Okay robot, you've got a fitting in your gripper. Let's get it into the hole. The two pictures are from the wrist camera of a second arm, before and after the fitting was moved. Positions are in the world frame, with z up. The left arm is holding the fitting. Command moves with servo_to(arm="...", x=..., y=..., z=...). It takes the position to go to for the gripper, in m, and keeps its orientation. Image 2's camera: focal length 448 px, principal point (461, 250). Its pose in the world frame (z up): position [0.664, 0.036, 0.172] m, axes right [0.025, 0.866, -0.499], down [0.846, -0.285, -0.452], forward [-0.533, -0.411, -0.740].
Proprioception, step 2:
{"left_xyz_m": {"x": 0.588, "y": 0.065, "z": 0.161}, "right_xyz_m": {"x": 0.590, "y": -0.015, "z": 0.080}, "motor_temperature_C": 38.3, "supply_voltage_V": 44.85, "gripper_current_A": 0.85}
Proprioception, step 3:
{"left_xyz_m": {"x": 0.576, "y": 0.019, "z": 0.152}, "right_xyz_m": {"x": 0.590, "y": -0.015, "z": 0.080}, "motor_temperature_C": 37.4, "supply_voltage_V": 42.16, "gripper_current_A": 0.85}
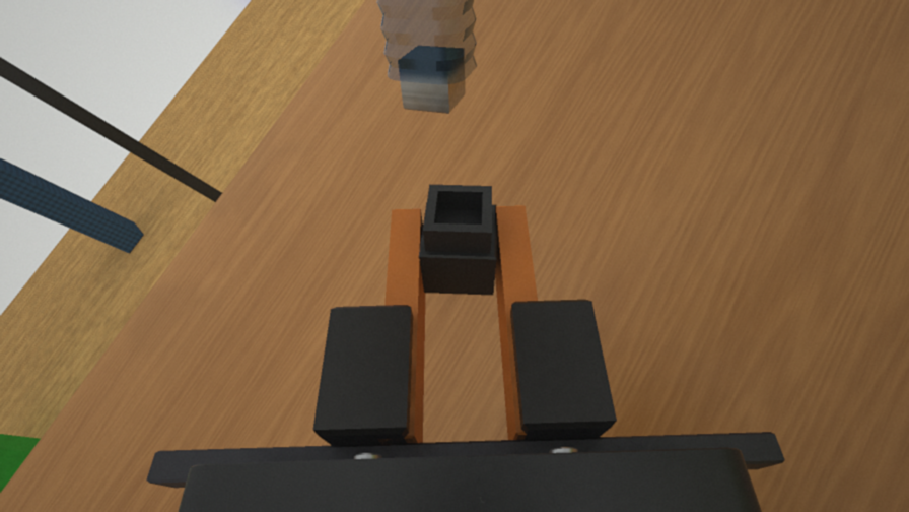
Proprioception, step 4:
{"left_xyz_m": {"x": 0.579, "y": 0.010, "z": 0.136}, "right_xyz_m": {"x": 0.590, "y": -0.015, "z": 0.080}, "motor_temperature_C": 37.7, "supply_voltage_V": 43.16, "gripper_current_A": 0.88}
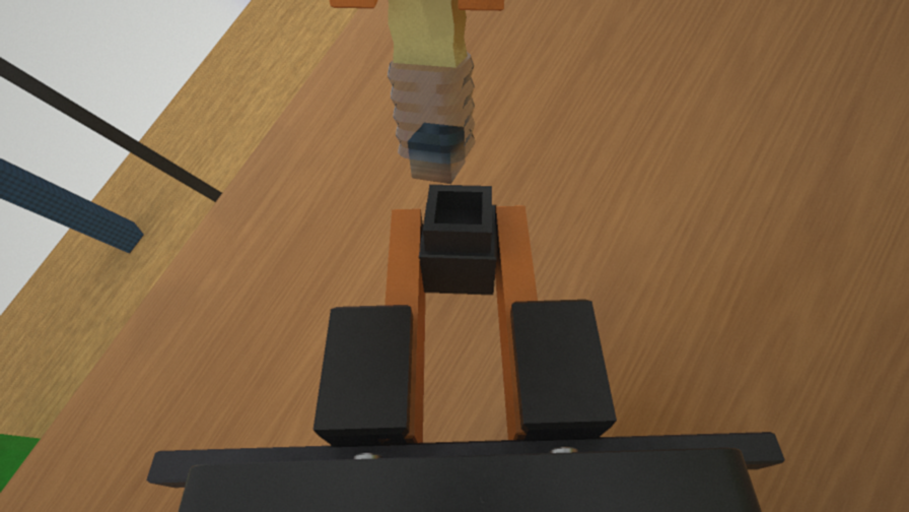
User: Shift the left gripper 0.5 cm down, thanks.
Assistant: servo_to(arm="left", x=0.579, y=0.010, z=0.131)
